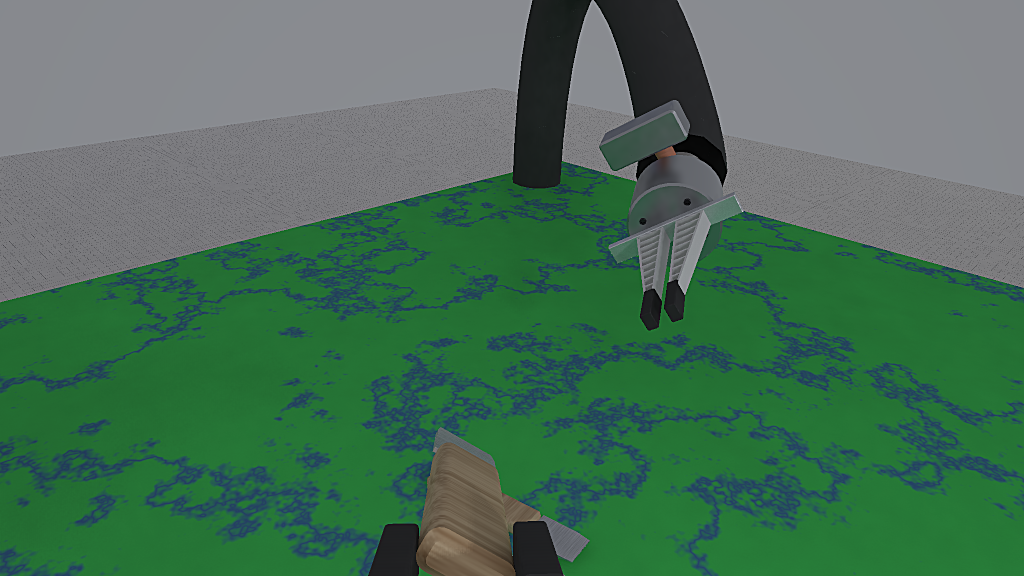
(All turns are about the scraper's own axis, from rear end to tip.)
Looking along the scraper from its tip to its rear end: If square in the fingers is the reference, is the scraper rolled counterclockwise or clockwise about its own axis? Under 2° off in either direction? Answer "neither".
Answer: Counterclockwise
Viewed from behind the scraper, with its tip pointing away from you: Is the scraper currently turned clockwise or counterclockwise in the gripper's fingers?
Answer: Clockwise
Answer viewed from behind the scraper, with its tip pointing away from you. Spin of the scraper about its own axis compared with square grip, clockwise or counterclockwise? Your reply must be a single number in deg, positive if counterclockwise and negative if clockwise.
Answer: -30
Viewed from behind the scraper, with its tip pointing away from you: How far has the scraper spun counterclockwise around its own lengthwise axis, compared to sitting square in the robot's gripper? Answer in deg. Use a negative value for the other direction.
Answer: -30
